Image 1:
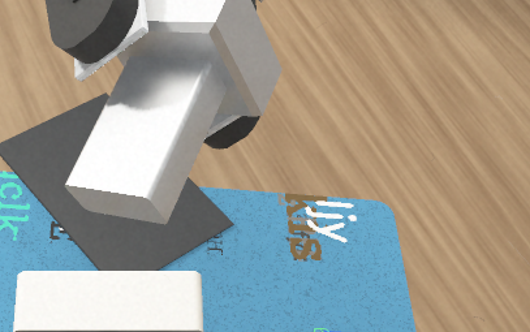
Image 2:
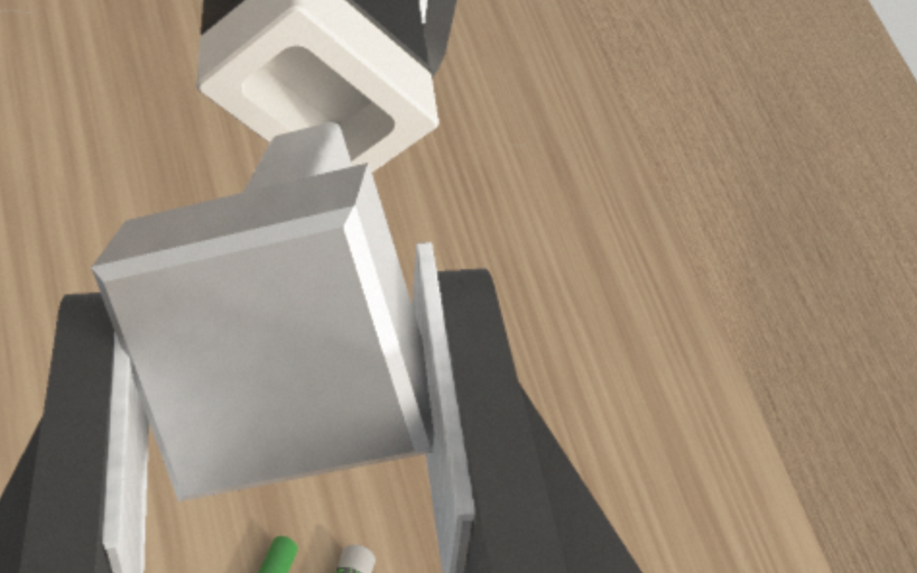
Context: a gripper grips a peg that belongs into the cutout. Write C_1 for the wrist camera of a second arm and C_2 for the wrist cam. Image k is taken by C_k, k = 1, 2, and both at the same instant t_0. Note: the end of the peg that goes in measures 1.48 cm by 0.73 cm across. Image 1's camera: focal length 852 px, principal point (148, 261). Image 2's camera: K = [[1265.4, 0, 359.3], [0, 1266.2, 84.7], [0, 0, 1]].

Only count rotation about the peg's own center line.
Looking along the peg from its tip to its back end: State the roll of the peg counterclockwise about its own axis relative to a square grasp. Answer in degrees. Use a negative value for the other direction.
-15
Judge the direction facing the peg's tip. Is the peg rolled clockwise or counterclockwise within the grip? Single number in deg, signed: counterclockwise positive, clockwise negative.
-15
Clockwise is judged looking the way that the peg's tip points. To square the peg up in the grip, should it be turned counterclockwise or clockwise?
Clockwise
